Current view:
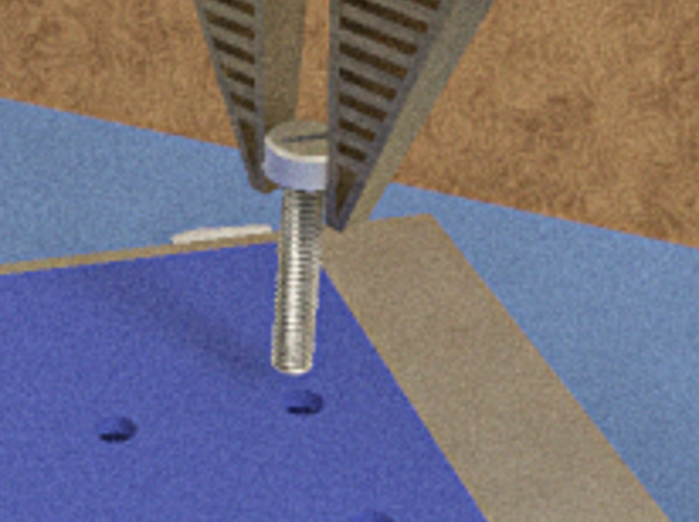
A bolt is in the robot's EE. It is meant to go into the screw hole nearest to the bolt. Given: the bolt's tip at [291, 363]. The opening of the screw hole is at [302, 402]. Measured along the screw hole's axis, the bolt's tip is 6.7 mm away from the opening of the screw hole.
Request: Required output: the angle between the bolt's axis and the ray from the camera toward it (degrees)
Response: 55 degrees
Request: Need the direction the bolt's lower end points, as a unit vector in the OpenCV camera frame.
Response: [-0.02, 0.88, 0.47]
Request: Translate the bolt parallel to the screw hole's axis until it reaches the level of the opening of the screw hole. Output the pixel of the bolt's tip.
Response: [289, 392]
